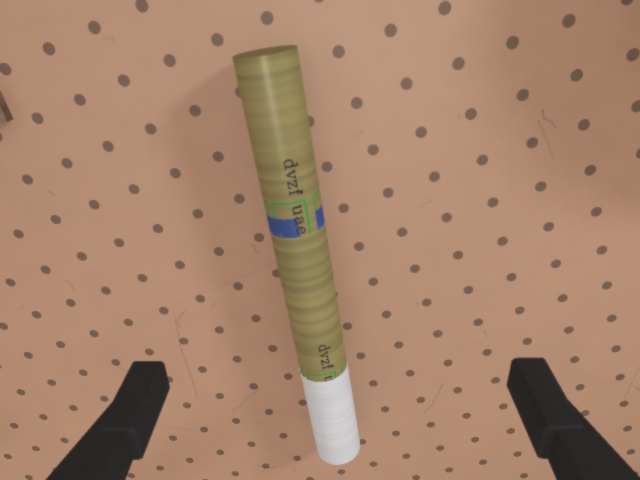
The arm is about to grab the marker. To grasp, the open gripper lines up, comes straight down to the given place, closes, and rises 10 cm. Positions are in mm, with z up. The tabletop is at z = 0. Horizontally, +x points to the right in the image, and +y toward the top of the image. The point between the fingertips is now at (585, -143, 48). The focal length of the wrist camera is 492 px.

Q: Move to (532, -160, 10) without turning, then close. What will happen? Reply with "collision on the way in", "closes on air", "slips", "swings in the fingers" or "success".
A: collision on the way in

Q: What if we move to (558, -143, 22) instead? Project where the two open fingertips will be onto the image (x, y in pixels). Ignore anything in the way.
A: (100, 307) and (380, 304)

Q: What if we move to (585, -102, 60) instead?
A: (112, 247) and (575, 240)

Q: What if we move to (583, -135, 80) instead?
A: (96, 473) and (569, 472)
